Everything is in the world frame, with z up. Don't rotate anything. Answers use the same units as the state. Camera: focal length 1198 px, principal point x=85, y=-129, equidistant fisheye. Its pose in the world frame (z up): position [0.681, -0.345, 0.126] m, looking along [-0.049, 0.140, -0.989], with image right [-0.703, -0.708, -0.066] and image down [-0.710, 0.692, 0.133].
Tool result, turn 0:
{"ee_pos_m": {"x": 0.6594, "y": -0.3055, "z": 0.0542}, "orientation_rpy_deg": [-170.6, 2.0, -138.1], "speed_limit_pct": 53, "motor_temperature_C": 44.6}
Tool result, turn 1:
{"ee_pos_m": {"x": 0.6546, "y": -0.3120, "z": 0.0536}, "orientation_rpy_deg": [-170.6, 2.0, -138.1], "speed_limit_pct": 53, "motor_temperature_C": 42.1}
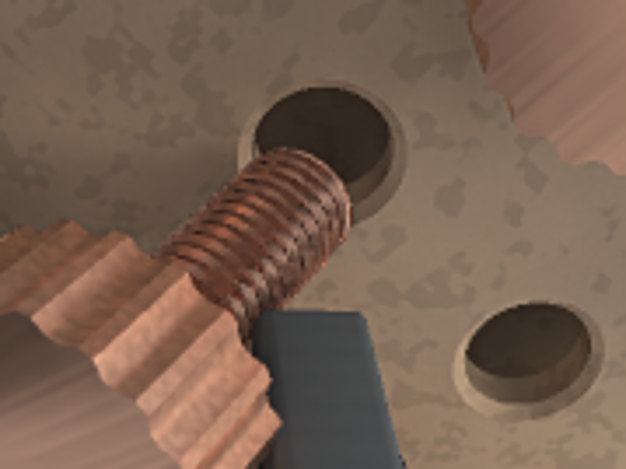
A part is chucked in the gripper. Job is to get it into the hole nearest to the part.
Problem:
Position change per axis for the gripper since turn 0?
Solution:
{"x": -0.0048, "y": -0.0065, "z": -0.0006}
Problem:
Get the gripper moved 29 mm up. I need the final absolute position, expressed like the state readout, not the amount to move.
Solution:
{"x": 0.6546, "y": -0.3120, "z": 0.0826}
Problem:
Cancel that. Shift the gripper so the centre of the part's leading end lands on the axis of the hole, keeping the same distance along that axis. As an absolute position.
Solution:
{"x": 0.6554, "y": -0.3152, "z": 0.0541}
